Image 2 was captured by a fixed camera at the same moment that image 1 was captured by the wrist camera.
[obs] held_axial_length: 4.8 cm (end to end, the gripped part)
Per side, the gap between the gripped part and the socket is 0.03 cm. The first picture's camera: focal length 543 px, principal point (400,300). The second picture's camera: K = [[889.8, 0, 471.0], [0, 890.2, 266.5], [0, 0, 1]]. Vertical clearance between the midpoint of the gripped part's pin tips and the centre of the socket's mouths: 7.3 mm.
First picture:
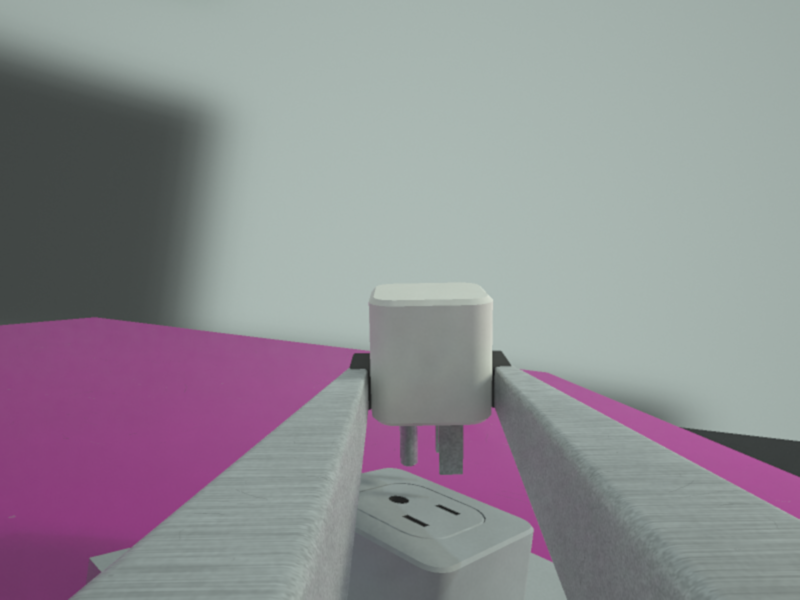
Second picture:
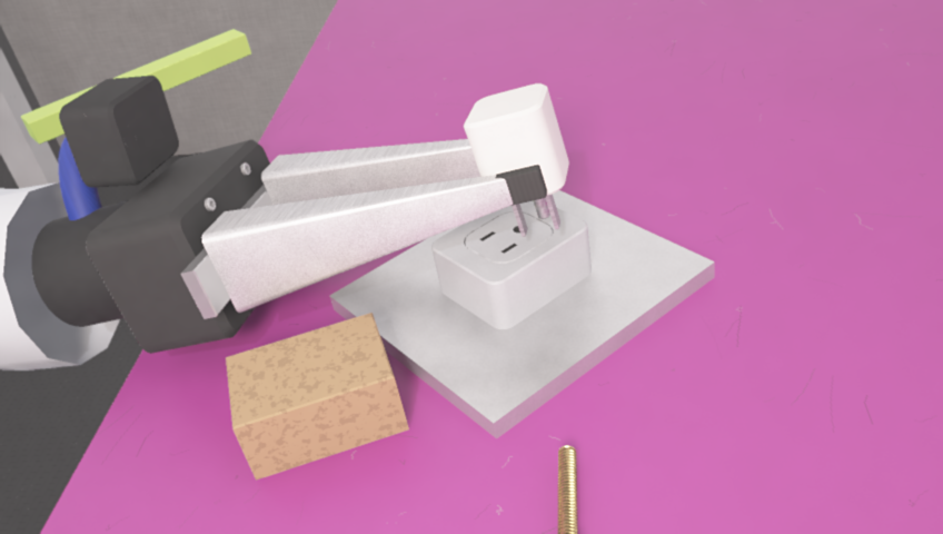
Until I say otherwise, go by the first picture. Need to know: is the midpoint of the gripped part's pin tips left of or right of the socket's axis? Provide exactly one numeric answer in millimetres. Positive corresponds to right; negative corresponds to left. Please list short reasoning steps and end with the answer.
Tip at (430,462), socket at (416,507)
Gap along the axis ≈ 7.3 mm
Pushed straight in, it lands at (426,489)
Its miss has a component of 8.1 px right
Scale that way ≈ 3.81 px/mm
Offset = 8.1 / 3.81 = 2.1 mm
So: 2.1
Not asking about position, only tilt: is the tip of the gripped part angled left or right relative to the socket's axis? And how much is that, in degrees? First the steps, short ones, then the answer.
Tip at (430,462)
30 mm back along its center line: (429,358)
If it were straight, that would be at (444,355)
The difference has a component of 14.0 px left
At about 3.69 px/mm, that's 14.0 / 3.69 = 3.8 mm
Its top leans asin(3.8 / 30) = 7° that way, so its tip points right
So: right, 7°
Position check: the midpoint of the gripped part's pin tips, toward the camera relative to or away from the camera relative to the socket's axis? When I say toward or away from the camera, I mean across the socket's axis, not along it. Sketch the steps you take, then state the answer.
The first picture: tip at (430,462), socket at (416,507)
The second picture: tip at (543,223), socket at (508,236)
Let g be the gap along the axis, d the offset away from the first picture's camera, and s the offset to the right in the first picture
s ≈ 2.1 mm
In the first picture it looks 12.0 mm out along the axis: 0.94 g + 0.35 d = 12.0
In the second picture it looks 13.5 mm across the axis (right is positive): 0.96 d - 0.3 s = 13.5
Solving: g = 7.3 mm, d = 14.7 mm
So: away
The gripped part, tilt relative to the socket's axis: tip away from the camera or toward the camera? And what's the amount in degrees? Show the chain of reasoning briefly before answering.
If it were straight, the gripped part would be seen about 74° from end-on
It's seen about 63° from end-on
Its top leans 74 - 63 = 11° toward the camera, so its tip points away from the camera
So: away, 11°
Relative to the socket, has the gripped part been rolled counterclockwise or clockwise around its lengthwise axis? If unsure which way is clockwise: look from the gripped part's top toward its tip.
counterclockwise
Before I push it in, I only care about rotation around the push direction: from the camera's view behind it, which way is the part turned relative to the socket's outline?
Counterclockwise
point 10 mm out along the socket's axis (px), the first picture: (421,468)
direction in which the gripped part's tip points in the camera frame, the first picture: [0.02, 0.98, 0.18]
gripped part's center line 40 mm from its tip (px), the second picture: (512,125)
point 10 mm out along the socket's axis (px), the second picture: (504,214)
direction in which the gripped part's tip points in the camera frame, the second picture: [0.31, 0.85, 0.42]
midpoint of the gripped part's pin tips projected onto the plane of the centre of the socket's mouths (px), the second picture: (545,239)
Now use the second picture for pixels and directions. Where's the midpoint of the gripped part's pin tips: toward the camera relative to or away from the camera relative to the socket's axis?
toward
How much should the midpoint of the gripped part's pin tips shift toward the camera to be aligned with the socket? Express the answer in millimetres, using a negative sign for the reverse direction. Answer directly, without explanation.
-6.1
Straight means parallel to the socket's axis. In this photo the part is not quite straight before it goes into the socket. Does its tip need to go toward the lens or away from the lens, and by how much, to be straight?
Away from the lens, 10°
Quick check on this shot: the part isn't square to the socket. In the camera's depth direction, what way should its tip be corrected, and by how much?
Away from the camera, 10°
